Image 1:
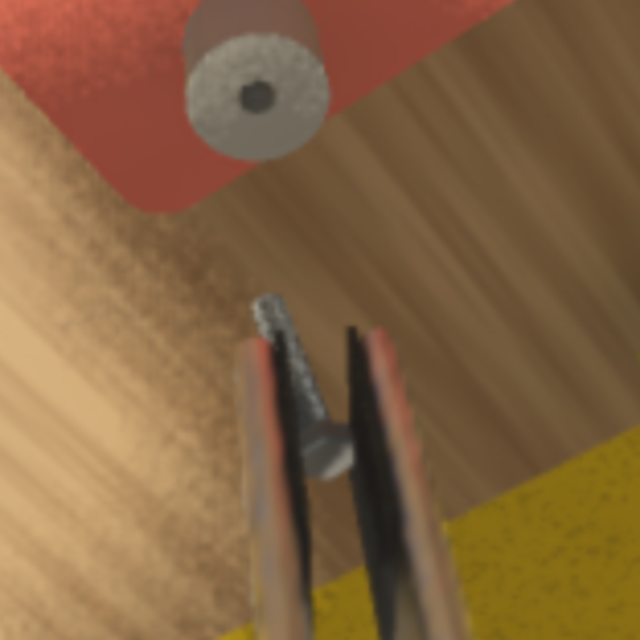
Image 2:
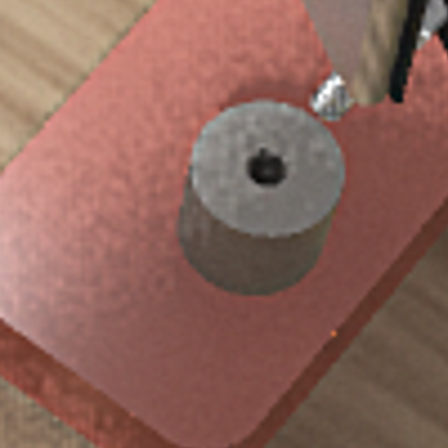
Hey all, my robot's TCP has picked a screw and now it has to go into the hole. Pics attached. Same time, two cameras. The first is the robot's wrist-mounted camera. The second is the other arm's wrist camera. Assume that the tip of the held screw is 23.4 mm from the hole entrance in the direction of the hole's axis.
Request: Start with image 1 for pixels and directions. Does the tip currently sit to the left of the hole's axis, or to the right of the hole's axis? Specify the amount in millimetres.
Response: 1.3 mm left

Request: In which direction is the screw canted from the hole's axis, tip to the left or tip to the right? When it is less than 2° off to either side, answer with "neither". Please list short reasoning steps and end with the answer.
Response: Tip at x=268, y=304
10 mm back along its center line: x=299, y=388
If it were straight, that would be at x=277, y=377
The difference has a component of 21.2 px to the right
At about 12.43 px/mm, that's 21.2 / 12.43 = 1.7 mm
Its back end leans asin(1.7 / 10) = 10° that way, so its tip points to the left
Final answer: left

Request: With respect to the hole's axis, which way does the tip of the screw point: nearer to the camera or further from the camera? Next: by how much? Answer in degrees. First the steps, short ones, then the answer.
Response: If it were straight, the screw would be seen about 37° from end-on
It's seen about 47° from end-on
Its back end leans 47 - 37 = 10° further from the camera, so its tip points nearer to the camera
Final answer: 10° nearer

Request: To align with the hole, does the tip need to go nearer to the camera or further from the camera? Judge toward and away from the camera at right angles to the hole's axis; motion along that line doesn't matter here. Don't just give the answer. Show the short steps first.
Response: Image 1: tip at x=268, y=304, hole at x=257, y=99
Image 2: tip at x=328, y=105, hole at x=267, y=168
Let g be the gap along the axis, d the offset away from image 1's camera, and s the offset to the right in image 1
s ≈ -1.3 mm
In image 1 it looks 17.6 mm out along the axis: 0.48 g + 0.88 d + 0.01 s = 17.6
In image 2 it looks 6.0 mm out along the axis: 0.5 g - 0.68 d + 0.53 s = 6.0
Solving: g = 23.3 mm, d = 7.3 mm
Final answer: nearer

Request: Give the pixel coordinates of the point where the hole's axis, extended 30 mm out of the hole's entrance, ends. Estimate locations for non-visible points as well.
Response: x=281, y=279

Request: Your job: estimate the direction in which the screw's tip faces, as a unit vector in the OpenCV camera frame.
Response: [-0.21, -0.68, 0.71]

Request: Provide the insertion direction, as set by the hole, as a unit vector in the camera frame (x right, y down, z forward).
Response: [-0.02, -0.59, 0.81]

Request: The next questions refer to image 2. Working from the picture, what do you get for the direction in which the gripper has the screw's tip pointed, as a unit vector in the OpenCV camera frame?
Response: [-0.20, 0.30, 0.93]

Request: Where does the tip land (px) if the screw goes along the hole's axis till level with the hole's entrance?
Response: x=288, y=239

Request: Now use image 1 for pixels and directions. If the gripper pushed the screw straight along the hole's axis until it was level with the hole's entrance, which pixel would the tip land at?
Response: x=251, y=164

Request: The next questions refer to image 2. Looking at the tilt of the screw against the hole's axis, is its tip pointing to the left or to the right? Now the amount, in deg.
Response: Hard to tell from this view: probably between 29° left and 2° right. A closer look or another angle would help.
